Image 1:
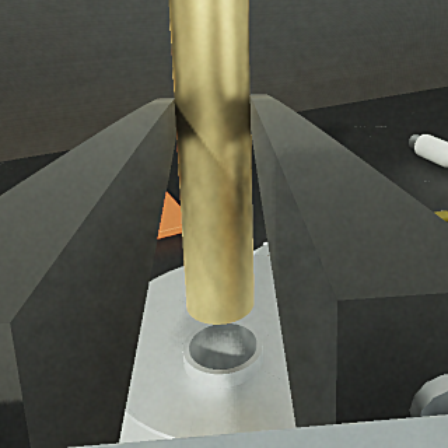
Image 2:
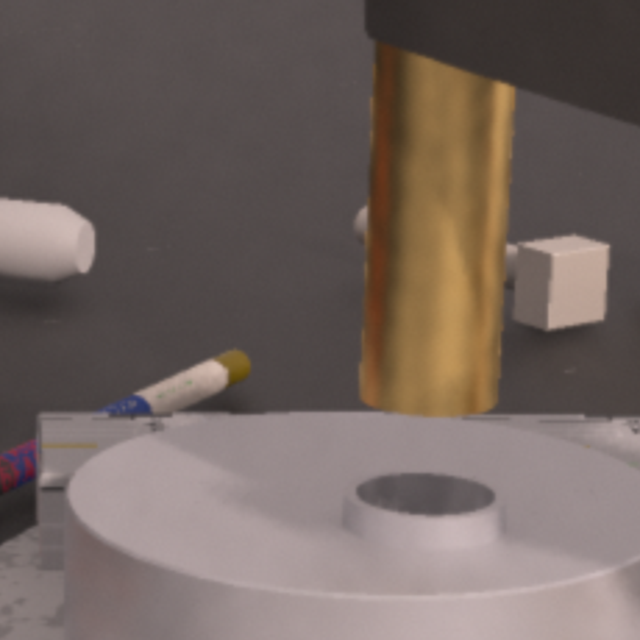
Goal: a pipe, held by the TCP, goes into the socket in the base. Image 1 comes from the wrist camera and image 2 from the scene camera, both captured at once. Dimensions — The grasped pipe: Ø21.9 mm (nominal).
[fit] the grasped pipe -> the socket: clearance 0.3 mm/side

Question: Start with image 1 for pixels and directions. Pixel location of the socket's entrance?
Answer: x=223, y=345
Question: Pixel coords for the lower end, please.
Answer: x=220, y=302
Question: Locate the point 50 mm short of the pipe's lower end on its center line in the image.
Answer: x=214, y=156
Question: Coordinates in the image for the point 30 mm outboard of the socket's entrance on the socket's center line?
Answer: x=219, y=264
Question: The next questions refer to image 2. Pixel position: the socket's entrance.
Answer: x=425, y=493
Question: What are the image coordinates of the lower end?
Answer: x=428, y=398
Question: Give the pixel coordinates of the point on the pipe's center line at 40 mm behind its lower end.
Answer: x=440, y=148
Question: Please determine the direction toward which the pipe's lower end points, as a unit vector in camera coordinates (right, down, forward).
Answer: [-0.04, 0.95, 0.32]
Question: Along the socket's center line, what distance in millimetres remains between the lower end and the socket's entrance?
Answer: 16 mm
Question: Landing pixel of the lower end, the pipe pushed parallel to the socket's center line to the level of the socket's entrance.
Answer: x=424, y=494
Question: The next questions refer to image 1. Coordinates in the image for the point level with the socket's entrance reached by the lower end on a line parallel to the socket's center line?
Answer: x=222, y=344
